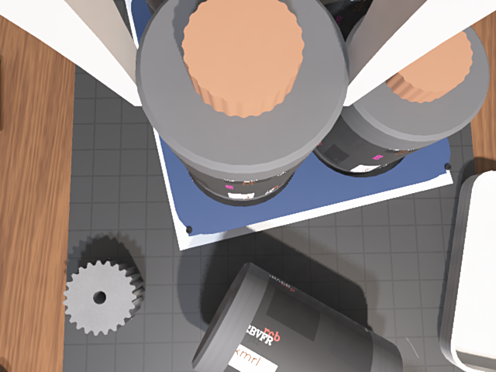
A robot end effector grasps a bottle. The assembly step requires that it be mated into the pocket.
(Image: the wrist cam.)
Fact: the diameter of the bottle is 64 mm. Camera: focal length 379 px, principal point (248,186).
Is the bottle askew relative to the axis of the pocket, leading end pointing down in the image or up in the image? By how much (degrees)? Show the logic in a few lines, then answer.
Leading end at (241,142)
50 mm back along its center line: (242,113)
If it were straight, that would be at (242,113)
The difference has a component of 0.2 px up in the image
At about 2.34 px/mm, that's 0.2 / 2.34 = 0.1 mm
Its tail end leans asin(0.1 / 50) = 0° that way
Final answer: 0°
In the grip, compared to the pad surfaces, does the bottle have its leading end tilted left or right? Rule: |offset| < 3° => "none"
none
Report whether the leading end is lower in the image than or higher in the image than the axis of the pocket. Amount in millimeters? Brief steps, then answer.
Leading end at (241,142), pocket at (241,148)
Gap along the axis ≈ 28.2 mm
Pushed straight in, it lands at (241,153)
Its miss has a component of 4.6 px down in the image
Scale that way ≈ 1.59 px/mm
Offset = 4.6 / 1.59 = 2.9 mm
Final answer: 2.9 mm lower
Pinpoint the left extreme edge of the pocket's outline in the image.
(183,148)
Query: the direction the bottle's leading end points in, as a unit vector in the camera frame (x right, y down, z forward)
[-0.02, 0.12, 0.99]
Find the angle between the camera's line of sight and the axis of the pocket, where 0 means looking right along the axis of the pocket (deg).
13
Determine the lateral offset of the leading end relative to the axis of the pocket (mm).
2.9
